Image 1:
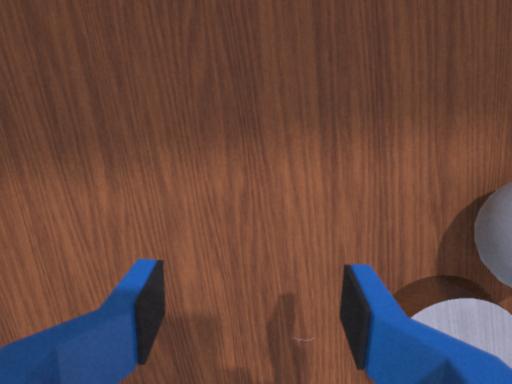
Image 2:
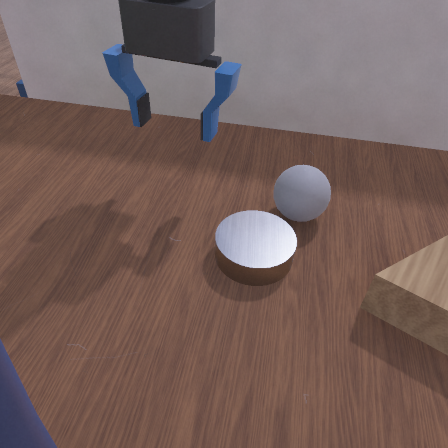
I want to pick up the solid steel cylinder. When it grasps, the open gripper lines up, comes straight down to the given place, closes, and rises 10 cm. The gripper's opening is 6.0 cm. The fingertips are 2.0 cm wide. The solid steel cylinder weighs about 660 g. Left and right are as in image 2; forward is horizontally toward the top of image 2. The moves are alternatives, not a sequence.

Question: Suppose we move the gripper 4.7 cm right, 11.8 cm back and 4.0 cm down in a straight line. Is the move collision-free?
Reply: Yes

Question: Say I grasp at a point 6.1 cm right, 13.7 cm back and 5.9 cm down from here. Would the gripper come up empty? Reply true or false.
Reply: true
